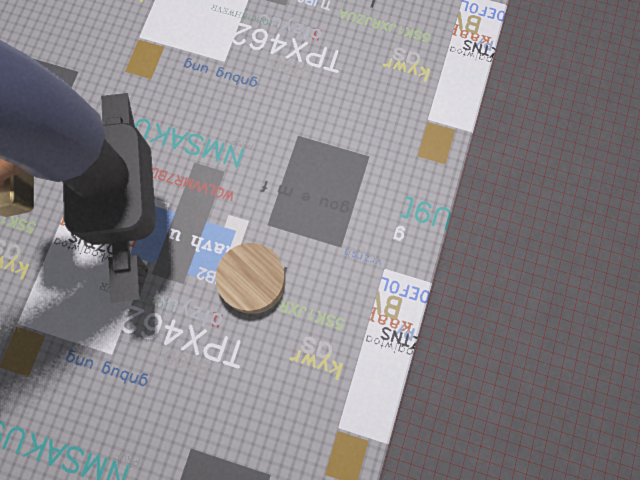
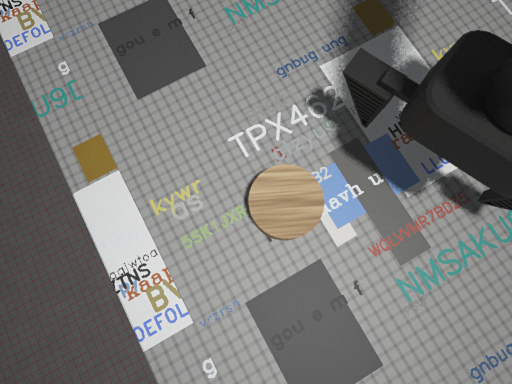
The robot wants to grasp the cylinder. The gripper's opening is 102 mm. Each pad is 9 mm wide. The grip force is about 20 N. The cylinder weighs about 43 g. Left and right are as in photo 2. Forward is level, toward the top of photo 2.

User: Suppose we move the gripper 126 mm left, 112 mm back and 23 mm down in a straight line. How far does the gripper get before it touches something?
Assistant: About 60 mm
